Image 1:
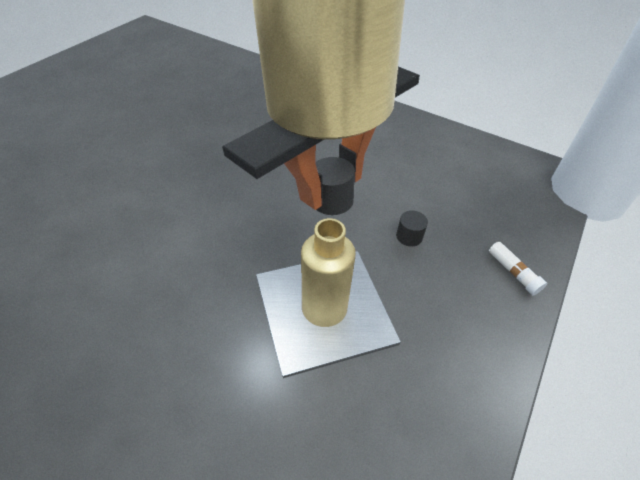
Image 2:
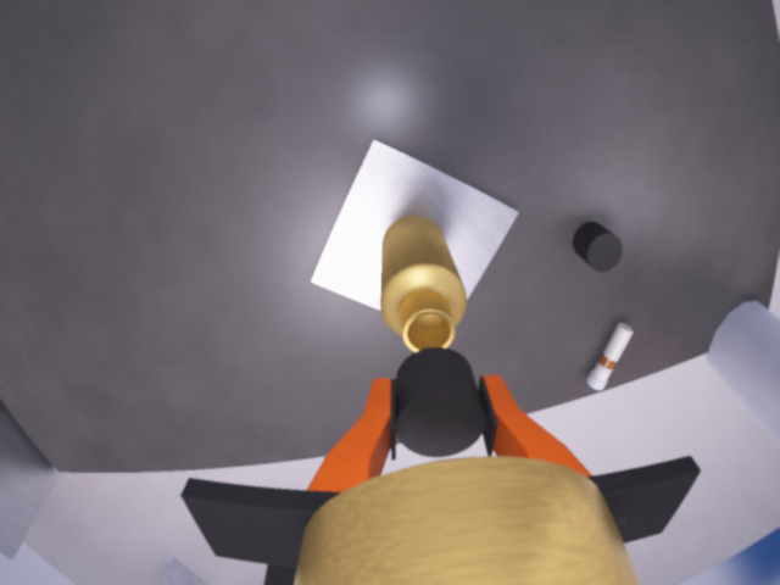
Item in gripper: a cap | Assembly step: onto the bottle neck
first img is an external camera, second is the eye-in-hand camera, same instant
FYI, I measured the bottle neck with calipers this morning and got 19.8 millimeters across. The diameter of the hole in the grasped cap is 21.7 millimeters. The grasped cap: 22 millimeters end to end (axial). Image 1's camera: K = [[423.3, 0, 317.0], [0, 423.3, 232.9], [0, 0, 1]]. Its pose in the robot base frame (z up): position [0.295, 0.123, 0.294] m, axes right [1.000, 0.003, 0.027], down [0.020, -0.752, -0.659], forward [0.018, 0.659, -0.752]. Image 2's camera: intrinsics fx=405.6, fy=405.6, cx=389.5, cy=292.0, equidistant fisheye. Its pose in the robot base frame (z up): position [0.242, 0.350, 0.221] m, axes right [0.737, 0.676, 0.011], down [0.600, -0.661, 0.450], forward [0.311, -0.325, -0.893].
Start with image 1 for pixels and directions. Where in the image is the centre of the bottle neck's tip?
[330, 229]
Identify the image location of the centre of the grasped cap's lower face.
[332, 200]
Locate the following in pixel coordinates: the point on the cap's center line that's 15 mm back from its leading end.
[332, 181]
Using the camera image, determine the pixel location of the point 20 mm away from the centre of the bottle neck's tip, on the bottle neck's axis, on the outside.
[331, 207]
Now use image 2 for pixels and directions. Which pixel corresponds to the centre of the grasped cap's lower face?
[434, 379]
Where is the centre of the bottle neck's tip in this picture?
[428, 333]
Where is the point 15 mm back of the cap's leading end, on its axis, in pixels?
[438, 409]
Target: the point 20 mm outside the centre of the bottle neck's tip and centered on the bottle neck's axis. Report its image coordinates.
[434, 366]
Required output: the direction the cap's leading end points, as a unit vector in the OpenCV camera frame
[0.01, -0.39, 0.92]
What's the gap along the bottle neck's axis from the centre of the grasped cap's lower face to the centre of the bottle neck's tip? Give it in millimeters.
26.1 mm
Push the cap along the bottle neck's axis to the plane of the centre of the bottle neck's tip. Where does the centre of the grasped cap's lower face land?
[427, 335]
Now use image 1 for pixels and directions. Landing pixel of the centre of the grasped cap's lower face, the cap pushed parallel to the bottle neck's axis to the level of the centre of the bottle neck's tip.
[330, 230]
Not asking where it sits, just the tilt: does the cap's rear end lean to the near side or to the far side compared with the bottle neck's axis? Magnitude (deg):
2° to the far side
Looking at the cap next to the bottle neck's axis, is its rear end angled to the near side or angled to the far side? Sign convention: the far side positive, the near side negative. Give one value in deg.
2
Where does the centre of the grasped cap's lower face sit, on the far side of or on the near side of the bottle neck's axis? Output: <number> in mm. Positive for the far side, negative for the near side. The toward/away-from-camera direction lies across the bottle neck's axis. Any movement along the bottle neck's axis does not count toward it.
-0.9
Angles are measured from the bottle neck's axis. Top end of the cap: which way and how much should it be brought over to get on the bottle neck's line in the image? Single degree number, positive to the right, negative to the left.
4°
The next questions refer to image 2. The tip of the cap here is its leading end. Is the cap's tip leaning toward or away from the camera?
It's leaning away from the camera.
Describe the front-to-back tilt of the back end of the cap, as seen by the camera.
Leaning toward the camera
